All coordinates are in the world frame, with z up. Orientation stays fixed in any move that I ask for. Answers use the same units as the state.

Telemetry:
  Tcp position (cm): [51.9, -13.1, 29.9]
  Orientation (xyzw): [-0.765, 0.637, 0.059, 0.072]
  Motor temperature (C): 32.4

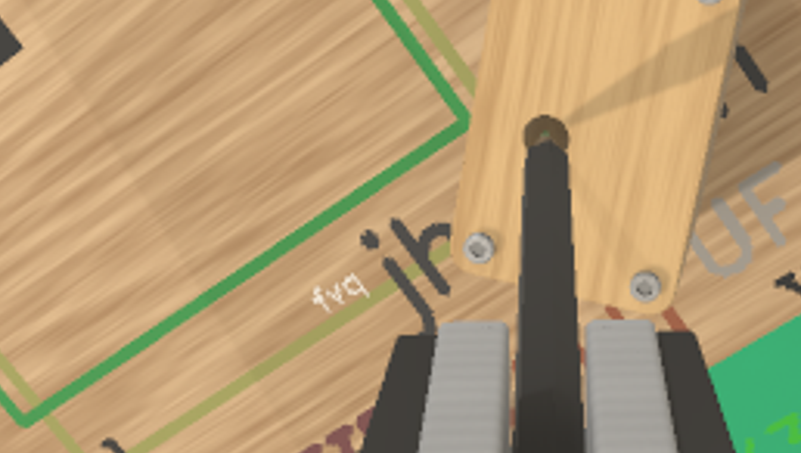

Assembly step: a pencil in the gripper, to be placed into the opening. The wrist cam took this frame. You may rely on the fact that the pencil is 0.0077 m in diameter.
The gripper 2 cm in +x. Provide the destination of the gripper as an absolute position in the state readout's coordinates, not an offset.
[53.9, -13.1, 29.9]
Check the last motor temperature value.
32.4 C
